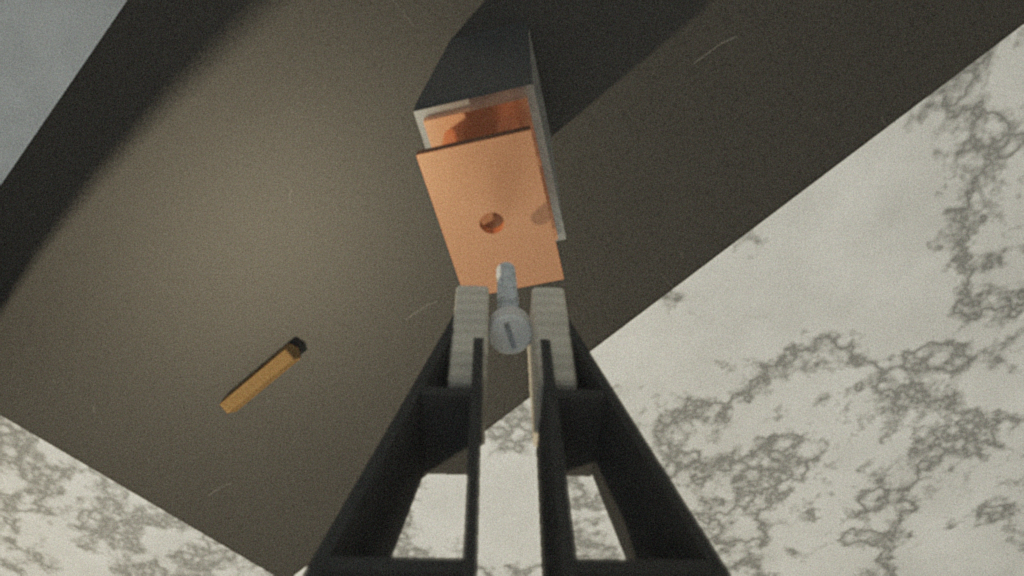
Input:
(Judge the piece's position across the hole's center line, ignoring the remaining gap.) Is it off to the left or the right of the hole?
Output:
right
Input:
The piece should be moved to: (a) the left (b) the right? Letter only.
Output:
a
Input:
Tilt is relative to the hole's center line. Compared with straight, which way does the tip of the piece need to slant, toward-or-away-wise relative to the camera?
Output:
Toward the camera
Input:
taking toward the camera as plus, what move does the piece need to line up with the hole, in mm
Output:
+3.8 mm
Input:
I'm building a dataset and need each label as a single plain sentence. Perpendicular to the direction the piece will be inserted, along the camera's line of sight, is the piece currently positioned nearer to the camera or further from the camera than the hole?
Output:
It is positioned further from the camera.
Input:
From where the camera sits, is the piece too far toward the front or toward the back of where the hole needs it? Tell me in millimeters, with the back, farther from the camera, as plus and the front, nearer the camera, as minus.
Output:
+3.8 mm
